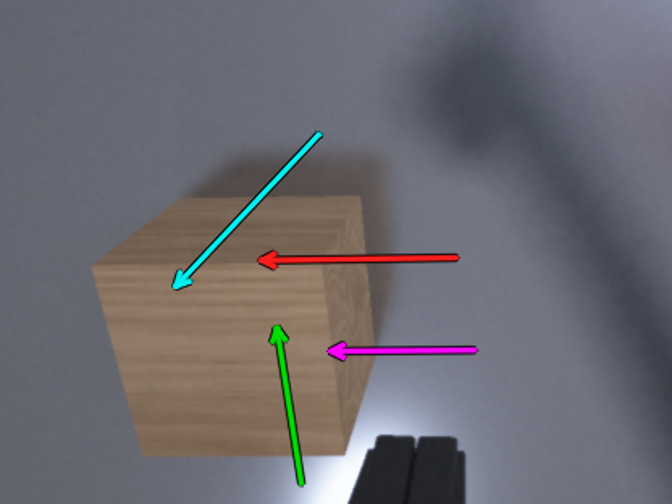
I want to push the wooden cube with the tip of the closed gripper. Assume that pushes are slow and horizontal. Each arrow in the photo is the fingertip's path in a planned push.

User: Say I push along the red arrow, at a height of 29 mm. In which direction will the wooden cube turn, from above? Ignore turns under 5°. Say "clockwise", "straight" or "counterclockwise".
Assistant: counterclockwise
